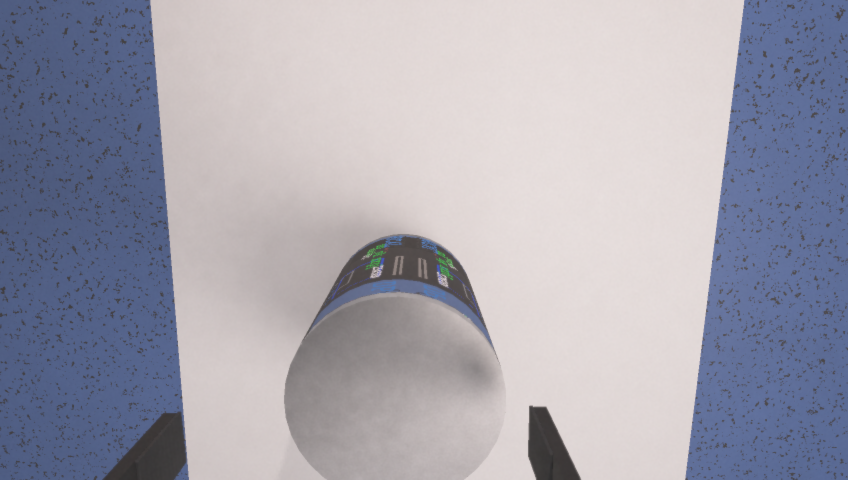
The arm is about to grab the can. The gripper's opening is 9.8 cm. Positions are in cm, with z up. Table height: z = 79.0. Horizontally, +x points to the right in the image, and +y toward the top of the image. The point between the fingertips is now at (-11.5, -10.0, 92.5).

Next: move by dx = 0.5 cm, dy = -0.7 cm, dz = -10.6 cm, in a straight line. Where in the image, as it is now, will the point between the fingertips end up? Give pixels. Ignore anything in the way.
(391, 326)

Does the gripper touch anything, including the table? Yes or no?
Yes

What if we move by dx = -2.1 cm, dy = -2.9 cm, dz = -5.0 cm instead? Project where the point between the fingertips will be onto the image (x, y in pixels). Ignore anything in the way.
(318, 431)

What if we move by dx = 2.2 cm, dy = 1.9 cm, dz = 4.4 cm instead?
(440, 469)
